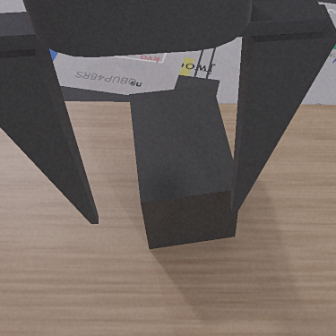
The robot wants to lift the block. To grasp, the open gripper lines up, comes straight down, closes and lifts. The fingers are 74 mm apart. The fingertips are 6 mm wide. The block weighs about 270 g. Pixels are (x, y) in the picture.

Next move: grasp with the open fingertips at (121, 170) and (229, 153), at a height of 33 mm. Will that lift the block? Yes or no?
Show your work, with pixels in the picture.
Way in: clear.
The fingers overlap it by 23 mm from their tips.
Width at the pads: 58 mm
Once gripped, the pads press on it head-on.
Weight: about 270 g
Center of mass: (181, 165), 1 mm horizontally from the middle of where it's gripped
The pads can hold that.
Answer: Yes
